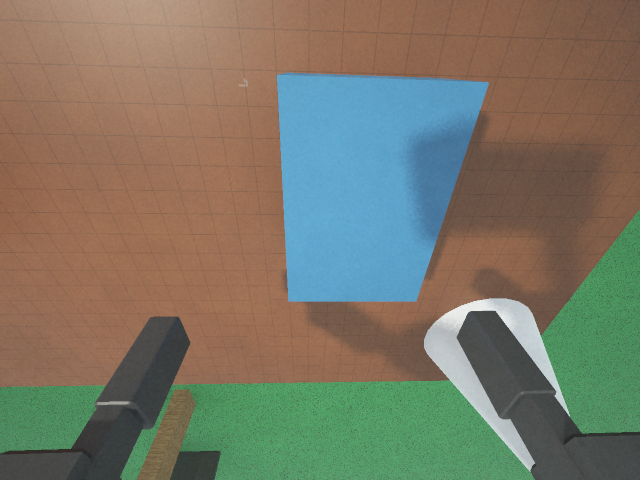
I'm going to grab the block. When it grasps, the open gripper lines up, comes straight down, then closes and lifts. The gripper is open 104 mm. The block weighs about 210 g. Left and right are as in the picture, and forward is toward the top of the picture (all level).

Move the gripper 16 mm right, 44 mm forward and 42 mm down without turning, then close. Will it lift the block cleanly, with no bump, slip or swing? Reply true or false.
true

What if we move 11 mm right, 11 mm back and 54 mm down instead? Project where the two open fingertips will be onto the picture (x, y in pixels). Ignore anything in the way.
[249, 262] and [430, 260]

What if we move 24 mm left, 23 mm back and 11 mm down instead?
[156, 343] and [384, 339]
